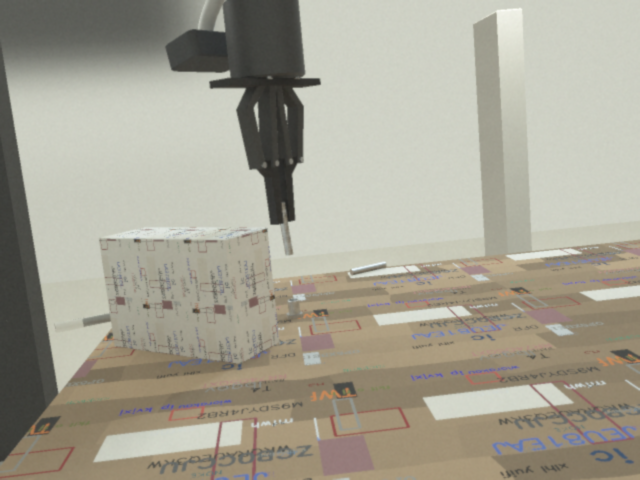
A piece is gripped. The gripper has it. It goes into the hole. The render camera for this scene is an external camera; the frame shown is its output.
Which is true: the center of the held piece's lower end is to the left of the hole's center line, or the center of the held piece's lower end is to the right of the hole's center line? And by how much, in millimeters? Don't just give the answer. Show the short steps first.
Tip at [289, 254], hole at [293, 299]
Gap along the axis ≈ 40.9 mm
Pushed straight in, it lands at [294, 300]
Its miss has a component of 0.8 px right
Scale that way ≈ 1.14 px/mm
Offset = 0.8 / 1.14 = 0.7 mm
Final answer: 0.7 mm right
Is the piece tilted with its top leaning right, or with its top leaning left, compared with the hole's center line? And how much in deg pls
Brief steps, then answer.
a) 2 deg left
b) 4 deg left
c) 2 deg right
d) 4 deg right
Tip at [289, 254]
20 mm back along its center line: [285, 232]
If it were straight, that would be at [287, 231]
The difference has a component of 1.6 px left
At about 1.17 px/mm, that's 1.6 / 1.17 = 1.4 mm
Its top leans asin(1.4 / 20) = 4° that way, so its tip points right
Final answer: b
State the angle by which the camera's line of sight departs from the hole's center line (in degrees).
76
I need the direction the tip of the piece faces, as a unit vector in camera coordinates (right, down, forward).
[0.16, 0.96, 0.22]
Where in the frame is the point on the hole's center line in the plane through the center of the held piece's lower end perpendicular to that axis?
[288, 254]
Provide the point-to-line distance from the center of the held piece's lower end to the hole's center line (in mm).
2.3
